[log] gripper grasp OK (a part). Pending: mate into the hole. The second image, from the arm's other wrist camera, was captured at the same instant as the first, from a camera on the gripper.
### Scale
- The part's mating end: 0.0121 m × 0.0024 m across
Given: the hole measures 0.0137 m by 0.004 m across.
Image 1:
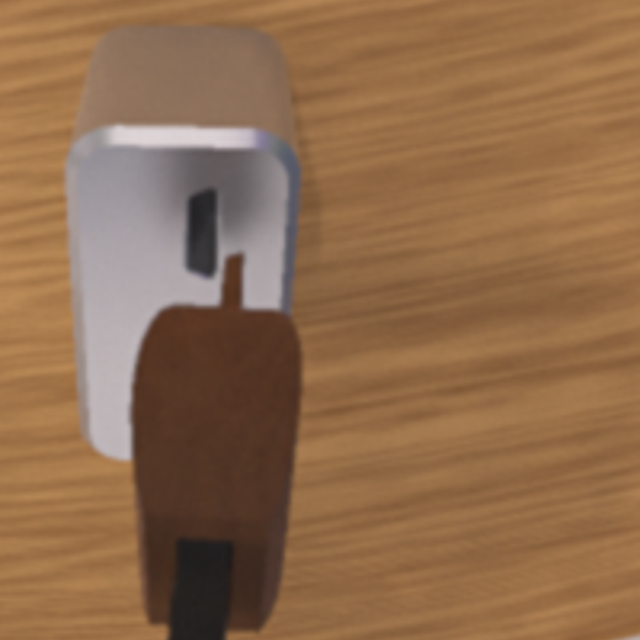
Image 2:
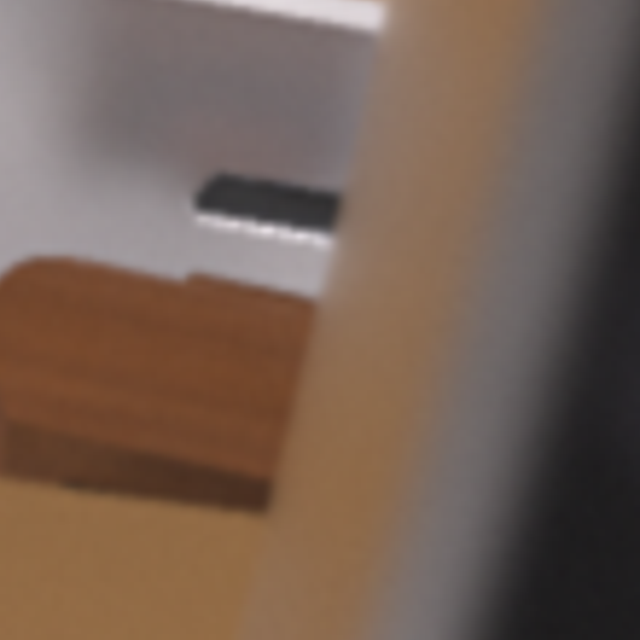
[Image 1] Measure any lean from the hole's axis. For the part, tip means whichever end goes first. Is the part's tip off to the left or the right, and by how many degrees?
The right, 4.2°
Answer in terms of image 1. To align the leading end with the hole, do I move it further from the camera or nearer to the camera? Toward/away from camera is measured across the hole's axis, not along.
nearer
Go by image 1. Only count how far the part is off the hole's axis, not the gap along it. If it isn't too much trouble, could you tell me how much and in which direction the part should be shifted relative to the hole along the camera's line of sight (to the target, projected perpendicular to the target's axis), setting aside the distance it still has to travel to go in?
1.5 mm toward the camera
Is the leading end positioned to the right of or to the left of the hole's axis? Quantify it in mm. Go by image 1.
3.9 mm right
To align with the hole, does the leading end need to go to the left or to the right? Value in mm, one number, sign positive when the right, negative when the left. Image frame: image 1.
-3.9
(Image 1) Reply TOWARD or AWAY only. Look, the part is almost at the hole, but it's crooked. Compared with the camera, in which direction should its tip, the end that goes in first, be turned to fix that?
AWAY
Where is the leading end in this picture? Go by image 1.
(233, 286)
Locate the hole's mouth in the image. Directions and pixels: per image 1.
(202, 235)
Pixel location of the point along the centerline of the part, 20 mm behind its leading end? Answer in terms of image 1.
(221, 410)
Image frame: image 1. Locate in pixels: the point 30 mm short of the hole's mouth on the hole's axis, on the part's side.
(198, 391)
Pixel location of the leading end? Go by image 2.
(252, 298)
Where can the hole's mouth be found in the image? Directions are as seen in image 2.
(279, 207)
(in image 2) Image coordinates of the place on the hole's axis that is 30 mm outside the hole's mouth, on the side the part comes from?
(285, 385)
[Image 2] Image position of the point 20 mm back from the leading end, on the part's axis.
(220, 400)
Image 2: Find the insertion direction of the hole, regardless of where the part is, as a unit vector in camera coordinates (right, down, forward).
[0.09, -0.30, 0.95]
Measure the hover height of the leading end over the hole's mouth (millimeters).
9.1
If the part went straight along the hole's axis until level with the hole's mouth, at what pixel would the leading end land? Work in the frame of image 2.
(252, 249)
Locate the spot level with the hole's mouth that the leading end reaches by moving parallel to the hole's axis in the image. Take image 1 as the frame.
(232, 244)
